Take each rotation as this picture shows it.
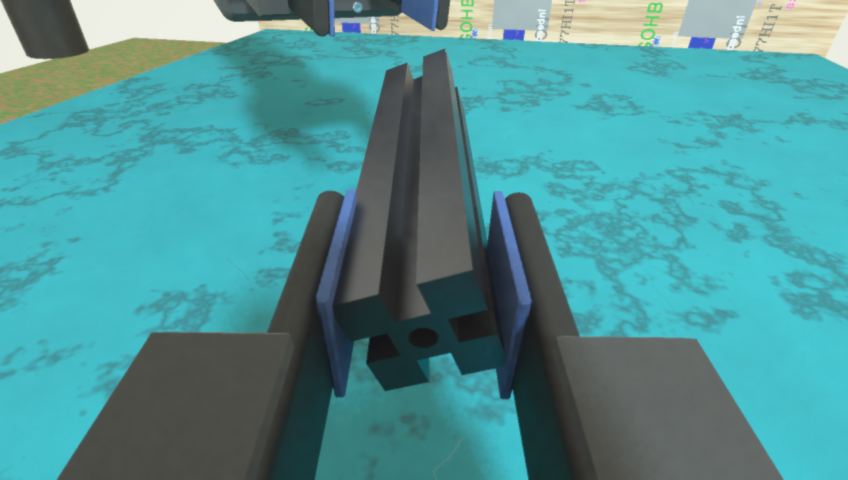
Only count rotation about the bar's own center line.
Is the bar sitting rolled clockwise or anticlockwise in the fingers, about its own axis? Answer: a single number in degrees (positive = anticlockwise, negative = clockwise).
20
